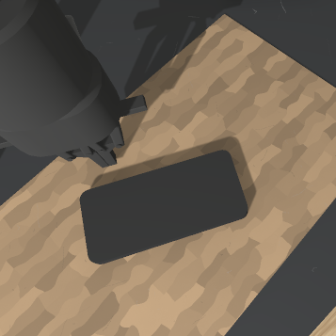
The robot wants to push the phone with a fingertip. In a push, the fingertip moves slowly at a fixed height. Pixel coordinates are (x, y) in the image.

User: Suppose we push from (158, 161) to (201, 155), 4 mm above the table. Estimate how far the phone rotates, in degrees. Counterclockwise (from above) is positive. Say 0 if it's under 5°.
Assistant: 0
